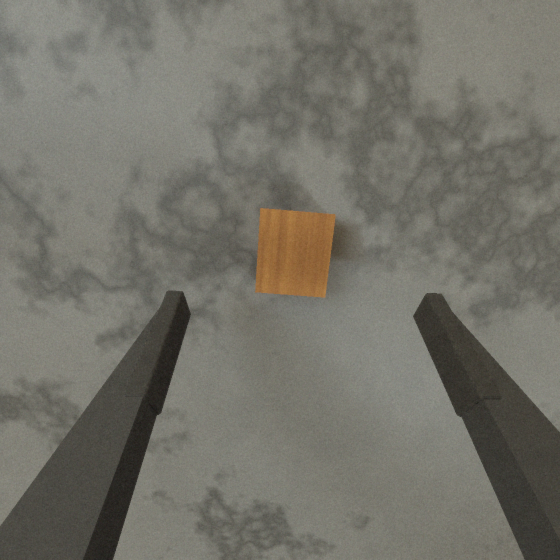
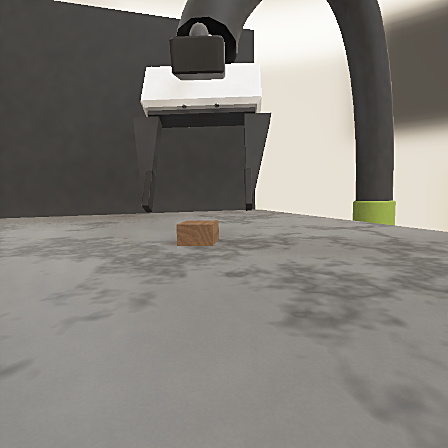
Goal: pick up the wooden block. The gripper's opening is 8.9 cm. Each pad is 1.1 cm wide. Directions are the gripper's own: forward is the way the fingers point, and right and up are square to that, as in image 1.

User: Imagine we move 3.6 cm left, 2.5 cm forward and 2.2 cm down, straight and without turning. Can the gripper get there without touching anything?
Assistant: No

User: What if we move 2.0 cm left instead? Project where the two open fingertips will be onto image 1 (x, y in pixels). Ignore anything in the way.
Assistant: (136, 302) and (368, 304)

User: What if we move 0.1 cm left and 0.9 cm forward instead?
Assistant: (189, 286) and (406, 288)

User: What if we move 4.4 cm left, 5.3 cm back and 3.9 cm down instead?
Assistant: (44, 492) and (304, 493)
